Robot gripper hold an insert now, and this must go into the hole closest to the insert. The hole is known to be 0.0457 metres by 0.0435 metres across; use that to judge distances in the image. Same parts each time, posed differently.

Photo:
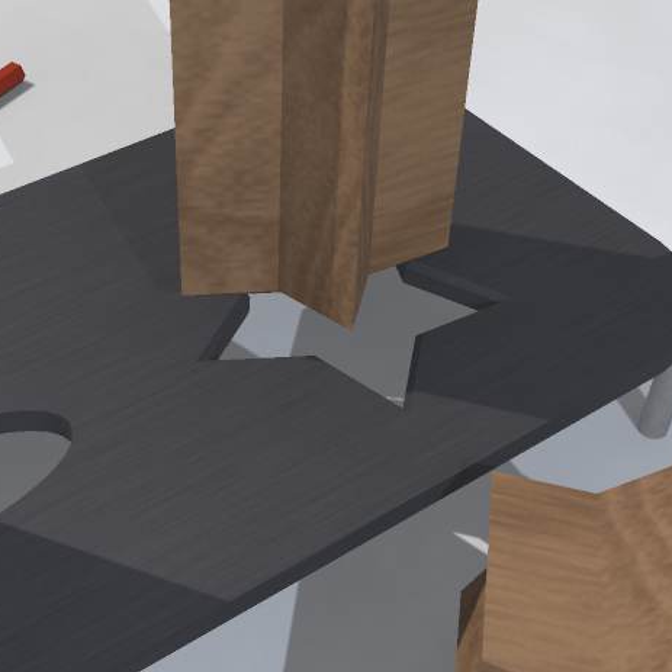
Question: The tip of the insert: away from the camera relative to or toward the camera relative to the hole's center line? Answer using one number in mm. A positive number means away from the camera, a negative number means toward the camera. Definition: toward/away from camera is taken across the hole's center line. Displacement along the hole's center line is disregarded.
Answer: 2.0
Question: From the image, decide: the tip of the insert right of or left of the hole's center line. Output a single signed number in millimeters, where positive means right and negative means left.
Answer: -6.0
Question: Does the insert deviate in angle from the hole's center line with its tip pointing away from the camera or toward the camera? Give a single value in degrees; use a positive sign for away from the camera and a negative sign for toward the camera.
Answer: -2.9
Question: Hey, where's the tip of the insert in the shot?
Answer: (302, 252)

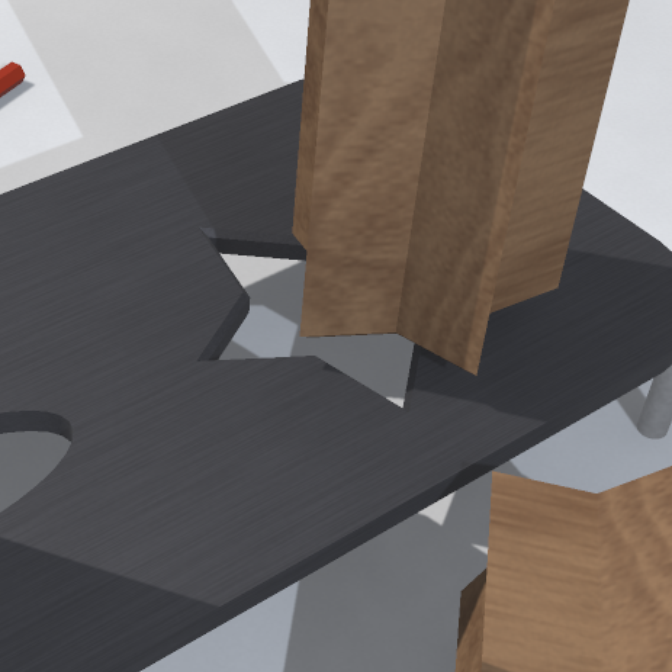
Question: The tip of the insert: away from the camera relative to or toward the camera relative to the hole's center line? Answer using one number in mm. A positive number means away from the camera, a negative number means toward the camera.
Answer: -1.2
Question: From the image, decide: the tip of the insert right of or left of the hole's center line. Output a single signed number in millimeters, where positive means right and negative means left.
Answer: 10.4
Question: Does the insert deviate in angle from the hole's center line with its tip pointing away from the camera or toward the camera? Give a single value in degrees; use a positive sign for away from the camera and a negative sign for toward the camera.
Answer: -2.7
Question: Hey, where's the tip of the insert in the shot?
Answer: (412, 291)

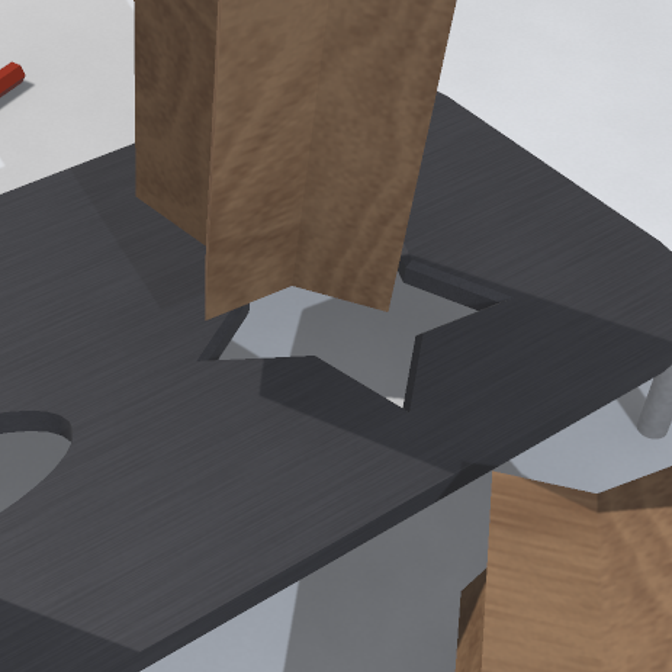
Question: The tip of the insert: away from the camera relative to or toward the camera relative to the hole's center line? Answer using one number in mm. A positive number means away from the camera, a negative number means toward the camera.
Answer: -2.1
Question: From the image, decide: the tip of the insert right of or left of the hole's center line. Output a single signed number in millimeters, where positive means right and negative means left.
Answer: -9.3
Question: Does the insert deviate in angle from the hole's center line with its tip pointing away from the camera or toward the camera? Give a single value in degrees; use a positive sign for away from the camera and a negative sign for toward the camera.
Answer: 8.2
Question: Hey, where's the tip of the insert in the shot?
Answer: (280, 230)

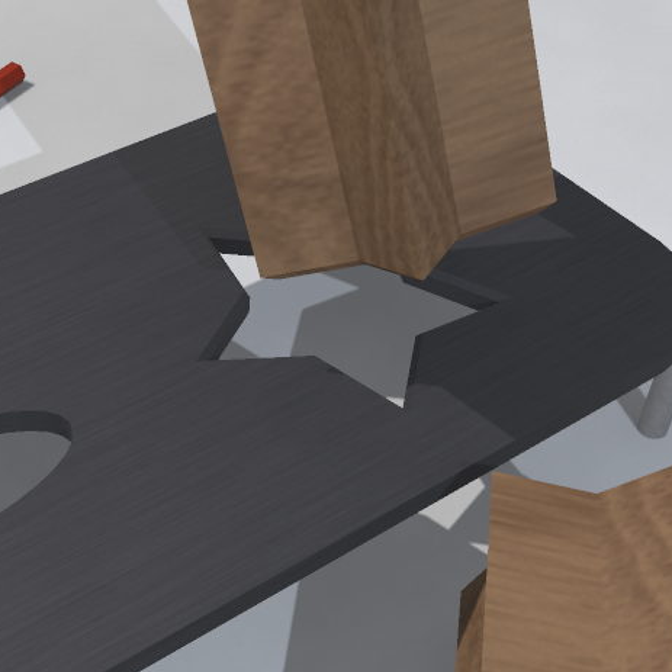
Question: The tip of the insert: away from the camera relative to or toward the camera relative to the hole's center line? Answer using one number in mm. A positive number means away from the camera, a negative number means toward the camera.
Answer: -4.6
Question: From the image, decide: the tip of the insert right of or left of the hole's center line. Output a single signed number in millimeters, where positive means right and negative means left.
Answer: 7.5
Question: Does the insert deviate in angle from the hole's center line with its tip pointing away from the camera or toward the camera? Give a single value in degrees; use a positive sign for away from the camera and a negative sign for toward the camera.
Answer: -14.8
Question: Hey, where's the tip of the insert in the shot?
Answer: (401, 231)

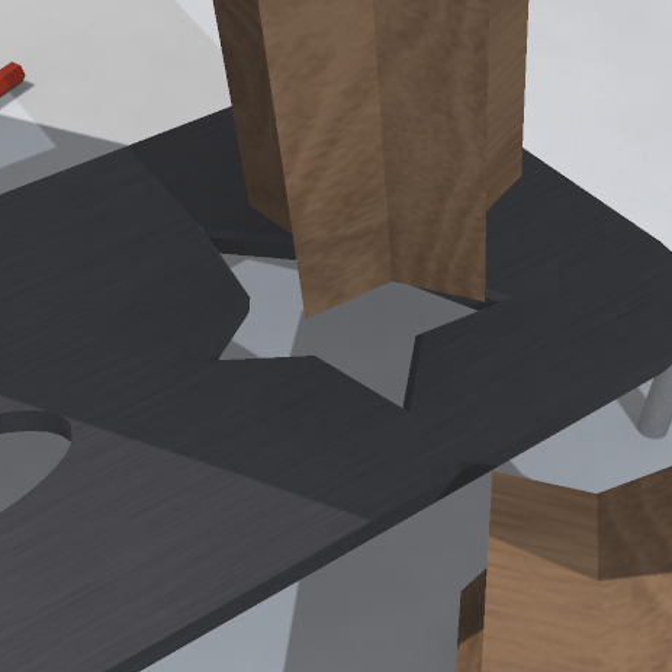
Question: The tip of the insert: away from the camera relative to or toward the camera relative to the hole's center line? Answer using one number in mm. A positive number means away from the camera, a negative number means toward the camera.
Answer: 5.6
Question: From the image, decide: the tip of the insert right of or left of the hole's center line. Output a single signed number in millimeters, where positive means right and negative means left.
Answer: 5.6
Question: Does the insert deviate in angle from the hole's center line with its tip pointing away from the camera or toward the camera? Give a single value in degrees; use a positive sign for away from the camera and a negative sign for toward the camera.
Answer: 9.3
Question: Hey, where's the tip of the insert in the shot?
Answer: (386, 228)

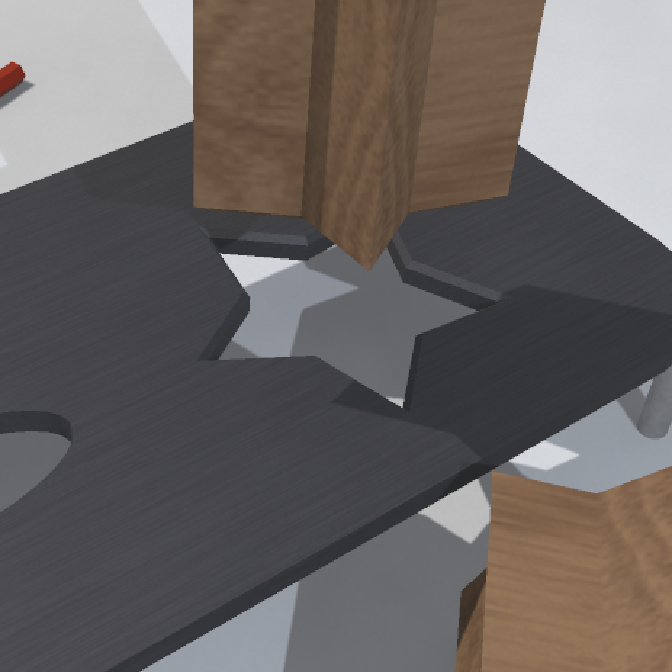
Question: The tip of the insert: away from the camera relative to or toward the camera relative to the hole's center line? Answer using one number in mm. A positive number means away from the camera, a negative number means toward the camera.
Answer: -8.6
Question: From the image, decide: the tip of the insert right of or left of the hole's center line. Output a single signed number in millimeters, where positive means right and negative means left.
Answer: -1.3
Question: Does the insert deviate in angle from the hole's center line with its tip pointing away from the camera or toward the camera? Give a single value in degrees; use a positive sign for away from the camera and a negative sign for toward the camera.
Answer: -1.2
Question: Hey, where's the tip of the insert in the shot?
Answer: (343, 179)

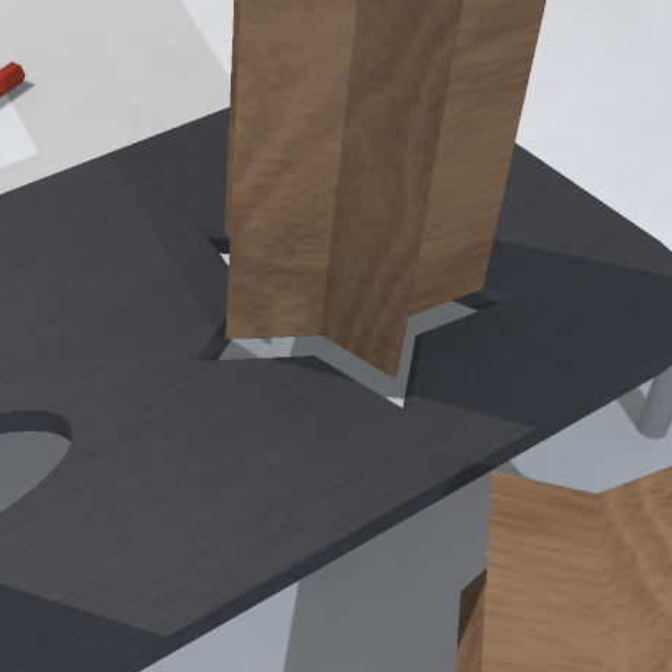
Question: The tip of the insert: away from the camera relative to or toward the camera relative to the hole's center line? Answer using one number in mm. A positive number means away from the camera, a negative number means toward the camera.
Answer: 0.0
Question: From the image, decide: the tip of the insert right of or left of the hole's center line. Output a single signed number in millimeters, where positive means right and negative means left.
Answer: 0.0
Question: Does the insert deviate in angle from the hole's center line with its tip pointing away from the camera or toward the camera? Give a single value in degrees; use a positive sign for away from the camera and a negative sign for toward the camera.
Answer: 0.0
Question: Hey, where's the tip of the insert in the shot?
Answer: (339, 291)

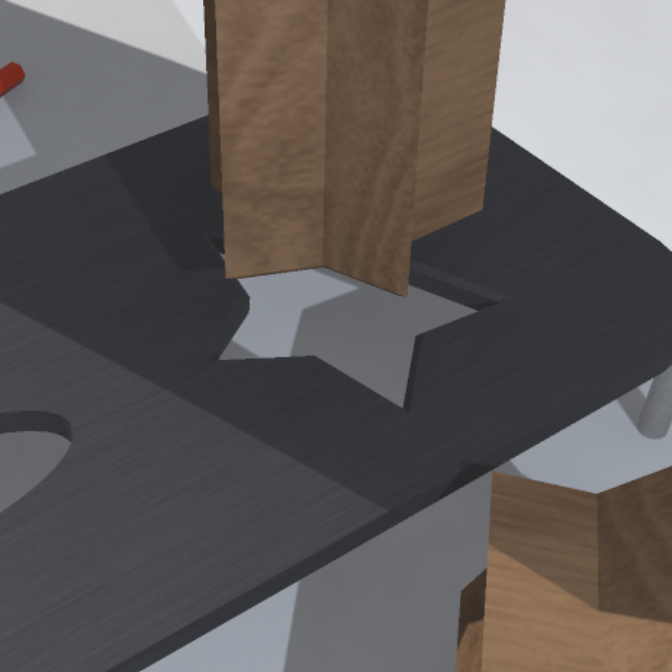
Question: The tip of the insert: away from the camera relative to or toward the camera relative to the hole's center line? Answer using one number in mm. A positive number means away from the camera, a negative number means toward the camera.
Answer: 1.9
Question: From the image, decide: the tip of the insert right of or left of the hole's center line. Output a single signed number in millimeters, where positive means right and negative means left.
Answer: -1.5
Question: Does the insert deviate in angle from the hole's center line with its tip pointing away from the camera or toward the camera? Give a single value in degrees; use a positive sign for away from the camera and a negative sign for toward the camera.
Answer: -4.3
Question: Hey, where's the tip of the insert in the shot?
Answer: (336, 227)
